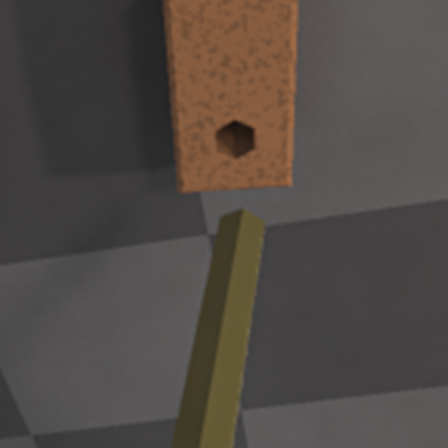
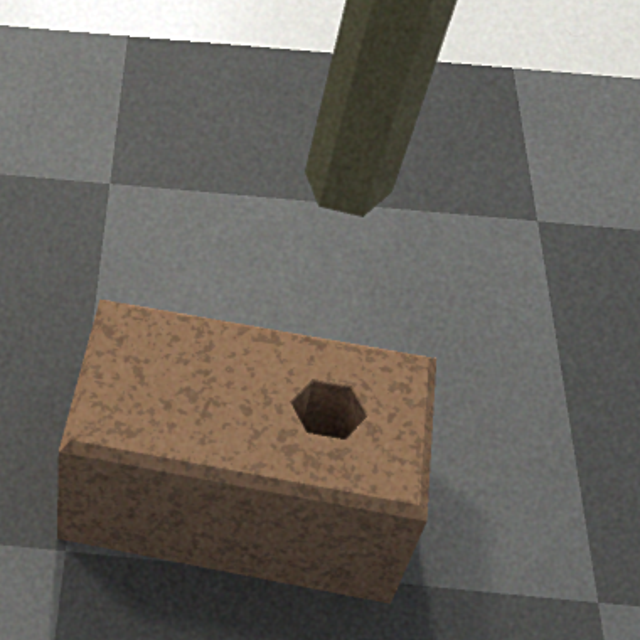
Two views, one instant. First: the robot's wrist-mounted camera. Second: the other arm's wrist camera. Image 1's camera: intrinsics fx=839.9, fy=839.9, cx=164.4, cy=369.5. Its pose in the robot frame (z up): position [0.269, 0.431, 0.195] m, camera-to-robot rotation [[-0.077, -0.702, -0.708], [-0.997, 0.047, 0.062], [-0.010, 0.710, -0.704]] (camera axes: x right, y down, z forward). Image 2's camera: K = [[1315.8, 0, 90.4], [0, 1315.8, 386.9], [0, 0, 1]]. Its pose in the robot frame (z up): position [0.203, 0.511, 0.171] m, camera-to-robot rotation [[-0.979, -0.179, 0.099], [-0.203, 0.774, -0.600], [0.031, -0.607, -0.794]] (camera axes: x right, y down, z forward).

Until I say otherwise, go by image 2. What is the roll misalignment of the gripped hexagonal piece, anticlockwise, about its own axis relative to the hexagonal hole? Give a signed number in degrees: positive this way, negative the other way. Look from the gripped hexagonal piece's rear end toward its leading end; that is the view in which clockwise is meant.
-5

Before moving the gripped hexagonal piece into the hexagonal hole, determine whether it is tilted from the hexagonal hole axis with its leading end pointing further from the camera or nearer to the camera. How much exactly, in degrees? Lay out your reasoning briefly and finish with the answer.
Leading end at (348, 181)
10 mm back along its center line: (371, 102)
If it were straight, that would be at (372, 87)
The difference has a component of 13.3 px nearer to the camera
At about 8.35 px/mm, that's 13.3 / 8.35 = 1.6 mm
Its rear end leans asin(1.6 / 10) = 9° that way, so its leading end points further from the camera
Answer: 9 degrees further

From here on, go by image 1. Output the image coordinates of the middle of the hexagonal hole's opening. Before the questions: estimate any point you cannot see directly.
(235, 140)

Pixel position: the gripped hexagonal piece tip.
(241, 229)

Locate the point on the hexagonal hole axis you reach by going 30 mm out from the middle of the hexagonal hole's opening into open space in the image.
(245, 244)

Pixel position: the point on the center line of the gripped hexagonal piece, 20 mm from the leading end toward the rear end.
(224, 322)

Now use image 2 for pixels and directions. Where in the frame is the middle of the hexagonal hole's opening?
(329, 409)

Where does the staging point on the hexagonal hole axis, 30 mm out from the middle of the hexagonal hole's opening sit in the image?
(391, 198)

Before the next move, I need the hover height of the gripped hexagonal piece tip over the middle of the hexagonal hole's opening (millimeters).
31.6

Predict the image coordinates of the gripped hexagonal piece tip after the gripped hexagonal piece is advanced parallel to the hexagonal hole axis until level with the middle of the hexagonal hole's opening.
(291, 406)

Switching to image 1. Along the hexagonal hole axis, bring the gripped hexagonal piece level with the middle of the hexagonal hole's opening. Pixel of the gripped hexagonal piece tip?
(231, 120)

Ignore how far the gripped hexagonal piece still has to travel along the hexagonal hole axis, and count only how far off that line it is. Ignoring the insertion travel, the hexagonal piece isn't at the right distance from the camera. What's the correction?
Move it farther from the camera.

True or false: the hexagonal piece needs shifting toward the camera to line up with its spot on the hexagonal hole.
False
